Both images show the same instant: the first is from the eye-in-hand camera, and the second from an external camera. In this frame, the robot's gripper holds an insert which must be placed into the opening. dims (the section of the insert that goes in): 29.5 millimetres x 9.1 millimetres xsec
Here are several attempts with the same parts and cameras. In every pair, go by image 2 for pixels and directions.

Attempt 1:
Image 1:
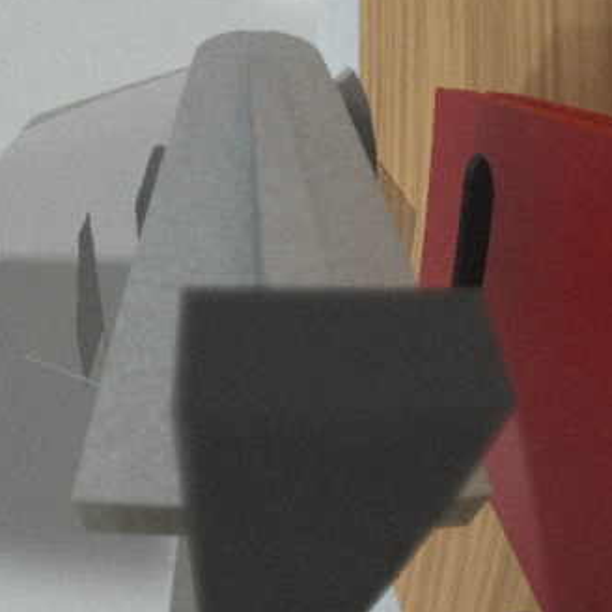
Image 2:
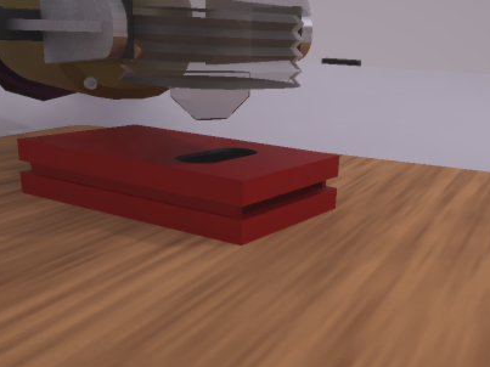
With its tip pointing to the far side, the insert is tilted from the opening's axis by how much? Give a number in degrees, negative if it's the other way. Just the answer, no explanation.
0
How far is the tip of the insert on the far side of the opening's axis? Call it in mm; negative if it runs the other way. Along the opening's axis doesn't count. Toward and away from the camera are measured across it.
-1.2
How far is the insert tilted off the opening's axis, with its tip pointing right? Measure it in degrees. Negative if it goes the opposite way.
0
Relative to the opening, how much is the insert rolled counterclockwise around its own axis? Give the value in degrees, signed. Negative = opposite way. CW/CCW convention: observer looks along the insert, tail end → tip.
-14
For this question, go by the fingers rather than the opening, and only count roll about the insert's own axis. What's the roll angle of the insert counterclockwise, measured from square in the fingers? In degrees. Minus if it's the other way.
10
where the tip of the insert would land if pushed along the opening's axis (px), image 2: x=210, y=155
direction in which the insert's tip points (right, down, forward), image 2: [-0.05, 0.93, 0.36]
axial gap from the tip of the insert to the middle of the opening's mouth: 11.8 mm

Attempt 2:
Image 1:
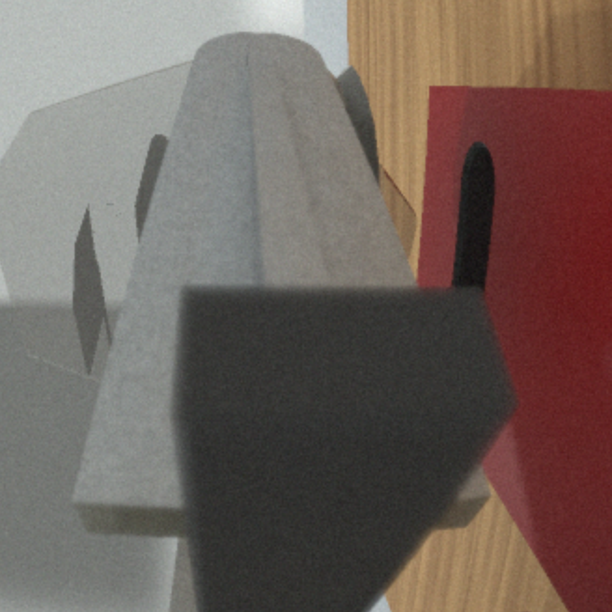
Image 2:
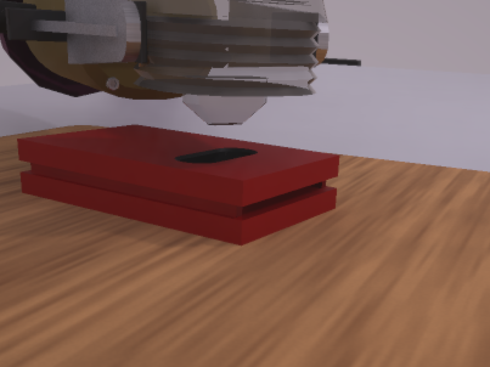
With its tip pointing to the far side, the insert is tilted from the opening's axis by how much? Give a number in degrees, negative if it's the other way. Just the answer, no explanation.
1
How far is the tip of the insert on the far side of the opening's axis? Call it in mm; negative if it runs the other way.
-1.6
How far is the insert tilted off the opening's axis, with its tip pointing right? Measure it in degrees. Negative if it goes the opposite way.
0
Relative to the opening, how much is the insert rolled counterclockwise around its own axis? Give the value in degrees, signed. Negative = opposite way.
-25
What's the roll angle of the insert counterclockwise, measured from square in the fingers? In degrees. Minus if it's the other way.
4
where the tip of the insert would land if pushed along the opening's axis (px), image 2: x=224, y=156
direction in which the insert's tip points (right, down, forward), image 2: [-0.06, 0.93, 0.37]
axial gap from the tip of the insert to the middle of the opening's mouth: 10.4 mm

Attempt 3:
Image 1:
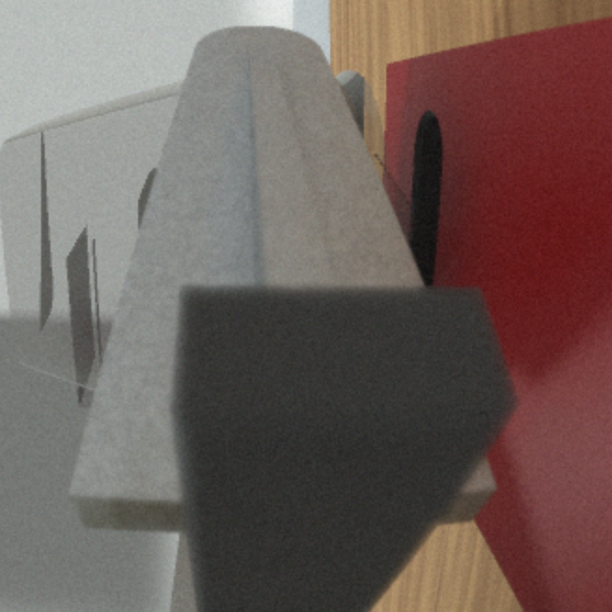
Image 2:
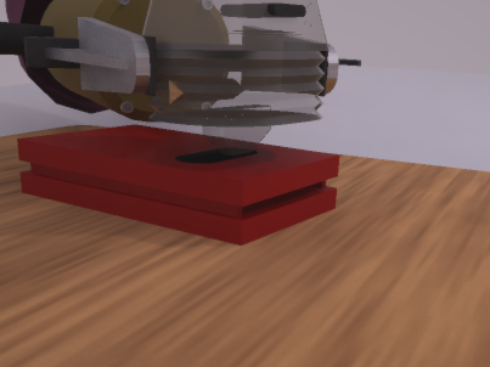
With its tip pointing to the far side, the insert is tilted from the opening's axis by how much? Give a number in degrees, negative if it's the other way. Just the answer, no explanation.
-1
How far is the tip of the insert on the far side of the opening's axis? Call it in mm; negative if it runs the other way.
0.8
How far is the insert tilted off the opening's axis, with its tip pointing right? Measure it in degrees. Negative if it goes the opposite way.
2
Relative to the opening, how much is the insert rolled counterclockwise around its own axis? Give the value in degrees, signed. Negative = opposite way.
-6
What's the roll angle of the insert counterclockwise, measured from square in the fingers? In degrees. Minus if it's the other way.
24
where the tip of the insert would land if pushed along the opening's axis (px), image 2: x=237, y=155
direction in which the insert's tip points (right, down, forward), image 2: [-0.01, 0.94, 0.34]
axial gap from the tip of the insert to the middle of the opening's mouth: 0.9 mm

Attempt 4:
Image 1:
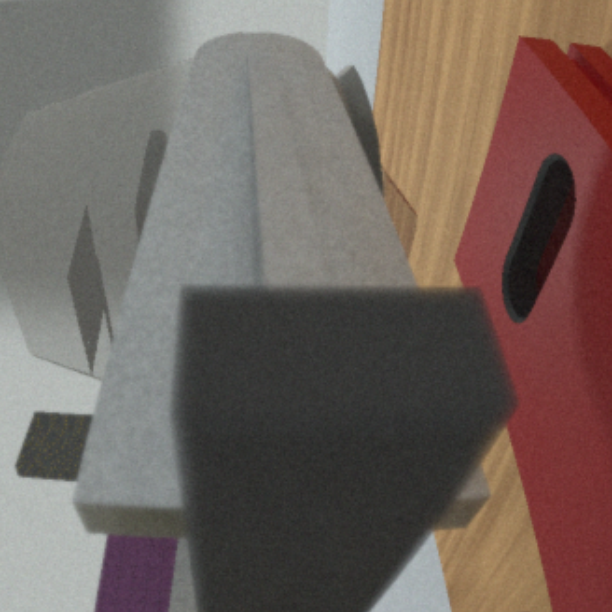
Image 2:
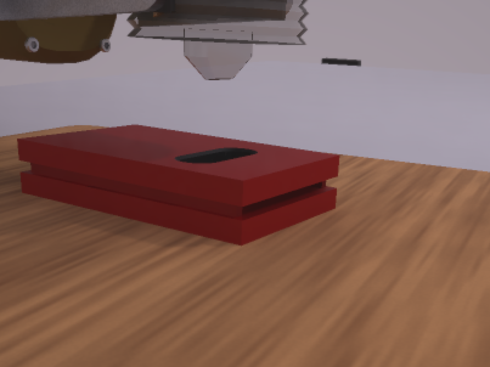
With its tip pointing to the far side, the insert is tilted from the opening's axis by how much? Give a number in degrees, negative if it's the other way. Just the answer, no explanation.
0
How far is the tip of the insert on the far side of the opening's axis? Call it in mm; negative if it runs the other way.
0.0
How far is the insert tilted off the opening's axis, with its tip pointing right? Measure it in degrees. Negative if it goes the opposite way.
0
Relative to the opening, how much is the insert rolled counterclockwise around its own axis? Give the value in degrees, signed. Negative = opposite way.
0
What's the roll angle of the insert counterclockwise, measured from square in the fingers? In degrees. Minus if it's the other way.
0
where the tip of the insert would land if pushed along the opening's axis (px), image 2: x=217, y=155
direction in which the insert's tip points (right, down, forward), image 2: [-0.05, 0.93, 0.36]
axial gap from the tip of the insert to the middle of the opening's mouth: 24.2 mm

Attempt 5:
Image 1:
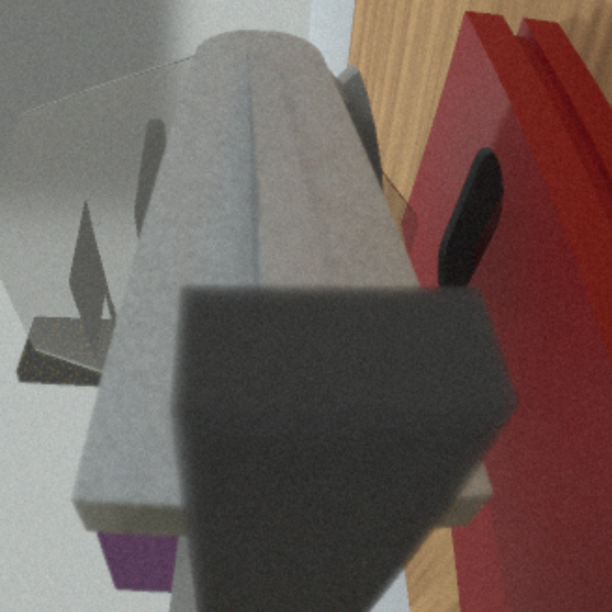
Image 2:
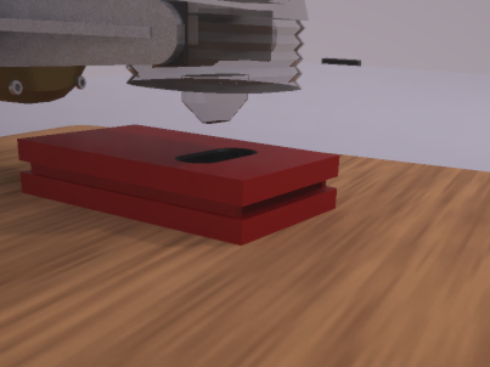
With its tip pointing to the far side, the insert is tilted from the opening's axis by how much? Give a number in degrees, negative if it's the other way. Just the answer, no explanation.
0
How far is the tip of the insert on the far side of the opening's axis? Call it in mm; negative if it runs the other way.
1.2
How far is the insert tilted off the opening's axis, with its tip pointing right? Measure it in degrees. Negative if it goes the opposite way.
0
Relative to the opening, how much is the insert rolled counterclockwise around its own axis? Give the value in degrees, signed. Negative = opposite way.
0
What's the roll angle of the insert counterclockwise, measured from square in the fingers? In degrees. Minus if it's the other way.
-9
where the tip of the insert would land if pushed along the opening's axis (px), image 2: x=215, y=154
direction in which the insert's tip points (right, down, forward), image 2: [-0.05, 0.93, 0.36]
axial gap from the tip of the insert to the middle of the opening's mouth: 10.6 mm

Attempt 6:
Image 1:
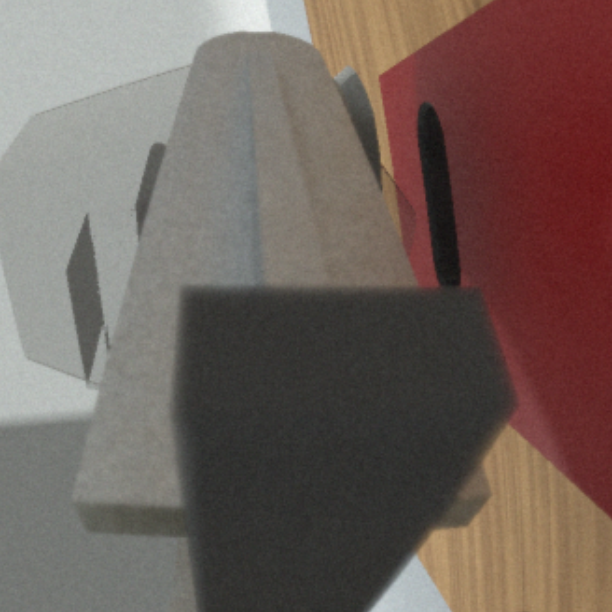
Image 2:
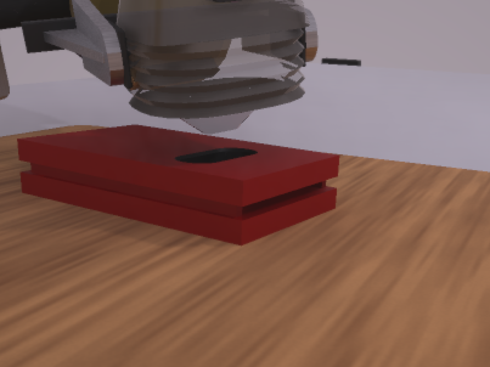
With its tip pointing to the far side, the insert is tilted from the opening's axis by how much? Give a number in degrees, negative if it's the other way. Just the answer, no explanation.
8
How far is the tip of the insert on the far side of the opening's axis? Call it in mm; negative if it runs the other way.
6.3
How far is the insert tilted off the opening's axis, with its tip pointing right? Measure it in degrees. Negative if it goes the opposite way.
6
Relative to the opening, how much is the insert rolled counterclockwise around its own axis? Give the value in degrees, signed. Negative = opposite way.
-28
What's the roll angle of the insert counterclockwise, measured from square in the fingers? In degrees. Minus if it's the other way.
9
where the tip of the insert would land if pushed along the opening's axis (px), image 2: x=220, y=151
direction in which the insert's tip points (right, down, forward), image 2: [0.04, 0.87, 0.49]
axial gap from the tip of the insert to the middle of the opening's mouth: 7.2 mm
